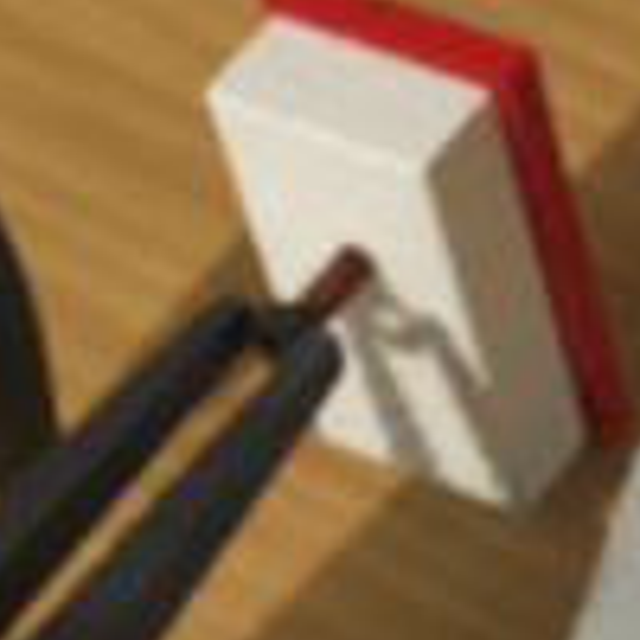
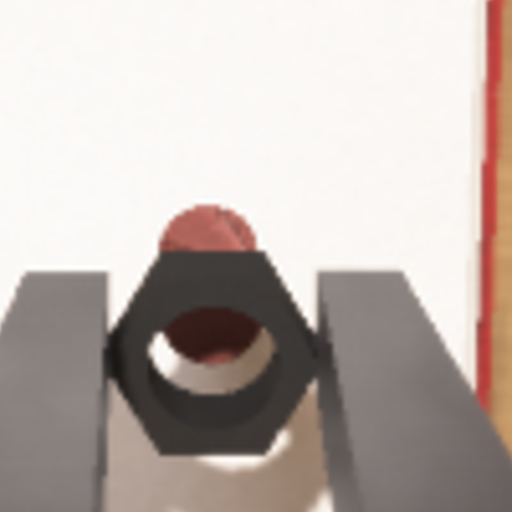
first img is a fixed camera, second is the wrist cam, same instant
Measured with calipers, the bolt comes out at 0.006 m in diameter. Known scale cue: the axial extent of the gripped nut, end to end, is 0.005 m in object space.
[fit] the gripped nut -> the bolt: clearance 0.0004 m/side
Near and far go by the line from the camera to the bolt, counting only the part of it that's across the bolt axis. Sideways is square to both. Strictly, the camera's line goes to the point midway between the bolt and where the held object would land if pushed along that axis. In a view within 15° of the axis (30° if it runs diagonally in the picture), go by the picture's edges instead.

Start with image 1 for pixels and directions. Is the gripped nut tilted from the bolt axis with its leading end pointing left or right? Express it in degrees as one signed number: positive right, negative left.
0

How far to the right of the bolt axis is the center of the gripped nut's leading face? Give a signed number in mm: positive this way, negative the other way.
0.0

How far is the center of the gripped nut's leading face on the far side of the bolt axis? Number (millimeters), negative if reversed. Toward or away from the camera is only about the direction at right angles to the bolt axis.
0.0

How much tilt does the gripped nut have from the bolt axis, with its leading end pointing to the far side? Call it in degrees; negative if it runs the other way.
0

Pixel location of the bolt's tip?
(312, 311)

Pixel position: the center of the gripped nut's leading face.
(300, 324)

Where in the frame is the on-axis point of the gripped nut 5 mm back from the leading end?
(278, 349)

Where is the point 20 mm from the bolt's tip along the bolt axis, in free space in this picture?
(225, 410)

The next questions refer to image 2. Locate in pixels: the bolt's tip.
(210, 316)

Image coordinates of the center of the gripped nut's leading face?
(211, 334)

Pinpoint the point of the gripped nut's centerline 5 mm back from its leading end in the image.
(213, 367)

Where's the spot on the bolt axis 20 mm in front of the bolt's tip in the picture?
(217, 458)

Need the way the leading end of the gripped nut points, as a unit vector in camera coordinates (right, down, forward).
[0.00, -0.30, 0.95]

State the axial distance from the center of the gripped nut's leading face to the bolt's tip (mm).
2.8

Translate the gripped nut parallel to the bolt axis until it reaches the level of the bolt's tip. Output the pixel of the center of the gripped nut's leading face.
(210, 316)

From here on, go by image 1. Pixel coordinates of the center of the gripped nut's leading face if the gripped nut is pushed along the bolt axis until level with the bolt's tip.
(312, 311)

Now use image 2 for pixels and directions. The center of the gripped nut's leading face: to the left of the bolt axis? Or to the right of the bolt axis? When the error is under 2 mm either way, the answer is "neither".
neither
